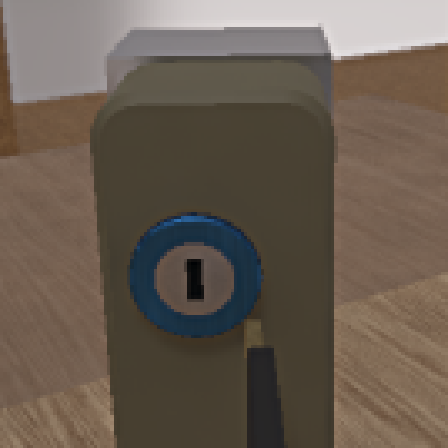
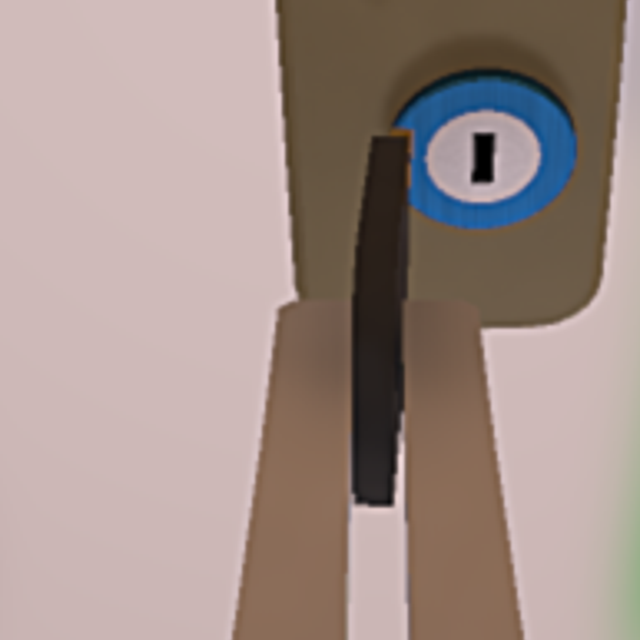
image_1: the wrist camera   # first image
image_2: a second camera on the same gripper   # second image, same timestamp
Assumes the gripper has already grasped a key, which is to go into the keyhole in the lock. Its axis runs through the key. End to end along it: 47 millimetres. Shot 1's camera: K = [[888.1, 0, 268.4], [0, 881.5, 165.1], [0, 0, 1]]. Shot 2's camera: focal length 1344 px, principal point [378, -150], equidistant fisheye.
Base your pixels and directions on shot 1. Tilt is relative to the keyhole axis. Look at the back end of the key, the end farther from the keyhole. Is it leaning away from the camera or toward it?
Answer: Away

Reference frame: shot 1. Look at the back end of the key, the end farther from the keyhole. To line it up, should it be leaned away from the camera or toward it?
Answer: Toward it

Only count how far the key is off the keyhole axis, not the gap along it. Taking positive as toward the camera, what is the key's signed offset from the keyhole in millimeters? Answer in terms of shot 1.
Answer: -5.1 mm

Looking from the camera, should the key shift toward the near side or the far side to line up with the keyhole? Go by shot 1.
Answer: Near side

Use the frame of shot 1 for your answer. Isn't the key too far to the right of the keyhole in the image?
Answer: Yes

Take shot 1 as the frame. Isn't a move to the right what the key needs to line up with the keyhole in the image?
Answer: No

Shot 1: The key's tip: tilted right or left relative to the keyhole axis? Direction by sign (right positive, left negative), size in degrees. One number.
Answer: -5
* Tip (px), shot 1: [252, 327]
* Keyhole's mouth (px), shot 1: [194, 279]
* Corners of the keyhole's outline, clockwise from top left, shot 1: [185, 259], [201, 259], [203, 300], [187, 300]
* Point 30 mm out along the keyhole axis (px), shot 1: [176, 378]
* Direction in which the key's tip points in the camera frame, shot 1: [-0.07, -0.41, 0.91]
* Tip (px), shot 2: [402, 136]
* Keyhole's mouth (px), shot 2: [483, 157]
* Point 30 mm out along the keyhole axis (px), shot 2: [503, 339]
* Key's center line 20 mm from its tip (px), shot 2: [391, 236]
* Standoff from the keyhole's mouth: 4.5 mm
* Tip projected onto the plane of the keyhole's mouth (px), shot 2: [401, 113]
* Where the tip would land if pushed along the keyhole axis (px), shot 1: [252, 314]
